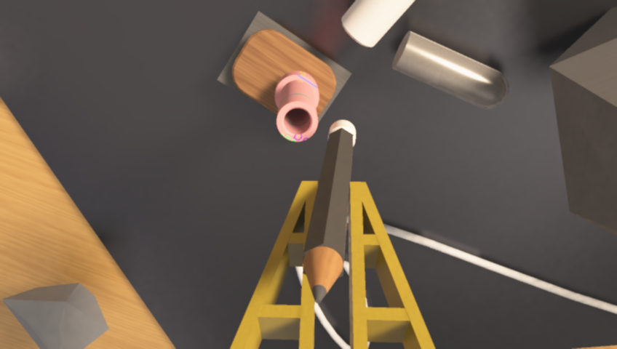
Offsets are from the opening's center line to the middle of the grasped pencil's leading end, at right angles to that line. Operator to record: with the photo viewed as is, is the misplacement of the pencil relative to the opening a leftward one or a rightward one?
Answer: Rightward
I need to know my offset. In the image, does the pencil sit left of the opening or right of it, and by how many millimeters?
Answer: Right of it, 14.0 mm
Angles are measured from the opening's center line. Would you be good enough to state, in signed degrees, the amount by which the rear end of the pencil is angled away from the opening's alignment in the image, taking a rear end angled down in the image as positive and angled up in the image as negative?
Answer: +2°
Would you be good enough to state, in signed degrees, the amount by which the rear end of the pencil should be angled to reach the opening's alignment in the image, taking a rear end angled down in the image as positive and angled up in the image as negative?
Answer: -2°
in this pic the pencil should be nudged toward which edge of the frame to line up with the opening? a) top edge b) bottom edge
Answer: a
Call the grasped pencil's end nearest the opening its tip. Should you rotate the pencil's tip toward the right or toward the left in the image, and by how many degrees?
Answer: Toward the left, 7°
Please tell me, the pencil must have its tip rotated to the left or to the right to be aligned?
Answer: To the left.
